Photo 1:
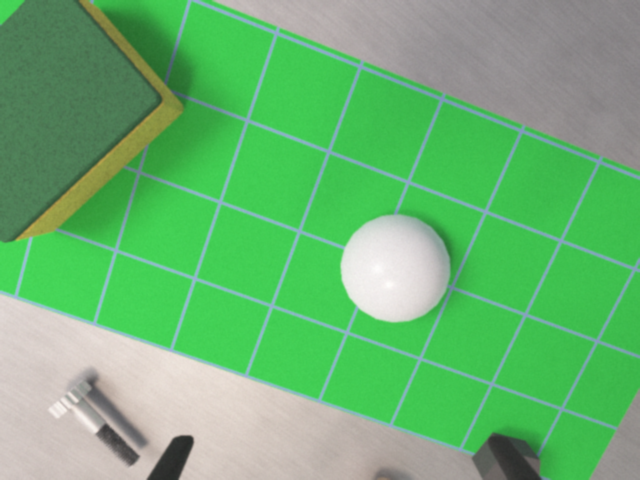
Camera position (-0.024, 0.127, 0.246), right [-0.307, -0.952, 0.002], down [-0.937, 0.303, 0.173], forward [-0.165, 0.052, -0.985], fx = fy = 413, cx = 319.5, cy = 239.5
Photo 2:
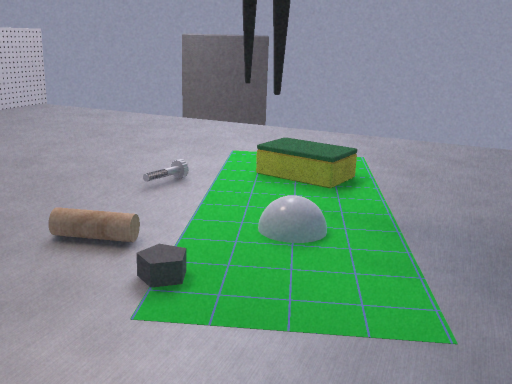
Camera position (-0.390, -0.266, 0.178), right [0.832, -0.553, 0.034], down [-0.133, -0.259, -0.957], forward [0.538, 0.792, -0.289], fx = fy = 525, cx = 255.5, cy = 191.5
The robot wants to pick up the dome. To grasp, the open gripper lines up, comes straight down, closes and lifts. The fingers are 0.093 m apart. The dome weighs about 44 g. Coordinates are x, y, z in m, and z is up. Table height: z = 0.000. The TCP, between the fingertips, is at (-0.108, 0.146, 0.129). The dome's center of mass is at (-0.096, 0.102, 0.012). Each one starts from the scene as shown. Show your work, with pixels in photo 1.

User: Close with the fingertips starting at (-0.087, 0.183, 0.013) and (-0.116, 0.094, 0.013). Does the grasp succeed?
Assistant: Open fingertips: (261, 300) and (419, 300)
Their height above the table: 0.013 m
Way in: a finger hits the dome at (426, 304).
Answer: No.

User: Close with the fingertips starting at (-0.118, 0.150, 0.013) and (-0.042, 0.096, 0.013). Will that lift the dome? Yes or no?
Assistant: Open fingertips: (330, 331) and (382, 181)
Their height above the table: 0.013 m
Way in: clear.
The fingers overlap it by 0.008 m from their tips.
They only catch its edge, so the first finger pushes it aside.
Answer: No
